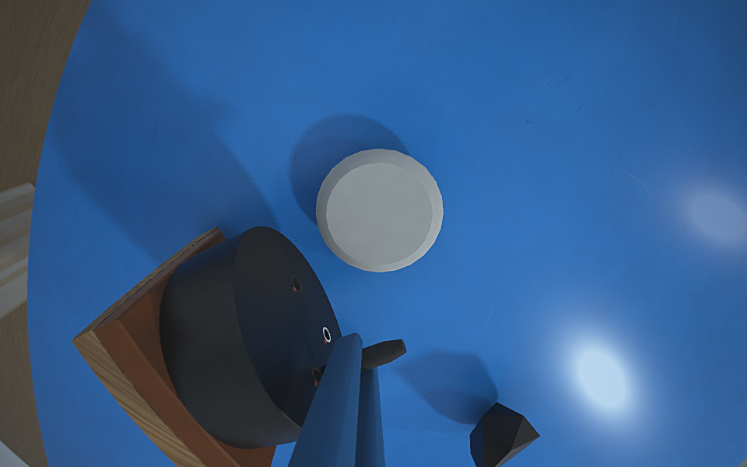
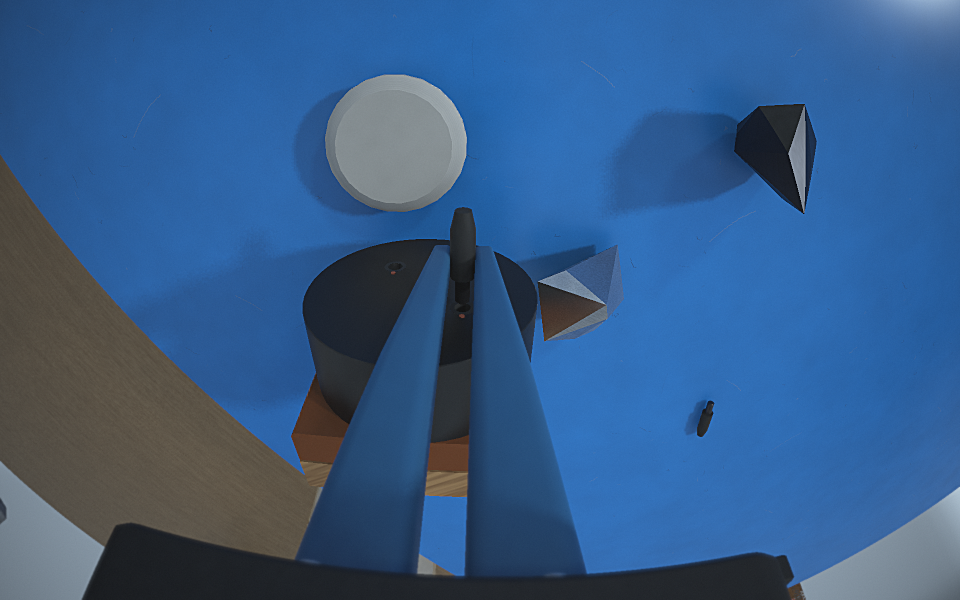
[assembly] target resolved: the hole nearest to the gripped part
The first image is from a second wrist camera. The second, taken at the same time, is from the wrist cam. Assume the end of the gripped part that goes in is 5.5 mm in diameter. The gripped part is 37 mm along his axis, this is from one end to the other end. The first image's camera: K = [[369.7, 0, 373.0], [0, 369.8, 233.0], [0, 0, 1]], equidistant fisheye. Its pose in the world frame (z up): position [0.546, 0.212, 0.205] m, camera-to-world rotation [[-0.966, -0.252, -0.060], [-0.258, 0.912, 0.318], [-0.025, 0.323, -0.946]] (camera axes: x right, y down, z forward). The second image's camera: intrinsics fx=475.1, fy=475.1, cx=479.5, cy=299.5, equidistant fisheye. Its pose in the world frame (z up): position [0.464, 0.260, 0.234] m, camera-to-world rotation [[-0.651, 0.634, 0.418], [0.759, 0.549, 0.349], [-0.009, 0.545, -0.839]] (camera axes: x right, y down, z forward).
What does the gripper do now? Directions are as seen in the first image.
It's lined up and straight, so slide it straight in.
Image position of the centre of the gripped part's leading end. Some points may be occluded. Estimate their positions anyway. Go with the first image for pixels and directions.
(322, 372)
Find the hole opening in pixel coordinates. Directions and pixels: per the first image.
(317, 374)
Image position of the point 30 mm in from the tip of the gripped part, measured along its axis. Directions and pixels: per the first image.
(388, 351)
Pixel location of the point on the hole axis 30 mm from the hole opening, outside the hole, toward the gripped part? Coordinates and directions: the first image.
(382, 353)
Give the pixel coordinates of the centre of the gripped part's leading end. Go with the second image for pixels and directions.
(462, 301)
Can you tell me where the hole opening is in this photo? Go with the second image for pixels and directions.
(462, 307)
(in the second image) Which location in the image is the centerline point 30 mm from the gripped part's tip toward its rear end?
(463, 228)
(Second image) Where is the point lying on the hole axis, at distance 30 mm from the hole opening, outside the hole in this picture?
(463, 235)
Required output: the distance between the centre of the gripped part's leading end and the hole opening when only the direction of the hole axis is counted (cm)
0.25 cm
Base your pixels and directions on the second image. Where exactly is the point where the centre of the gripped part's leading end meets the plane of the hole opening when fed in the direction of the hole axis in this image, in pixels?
(462, 307)
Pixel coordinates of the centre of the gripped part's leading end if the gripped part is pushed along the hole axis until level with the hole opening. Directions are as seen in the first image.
(317, 373)
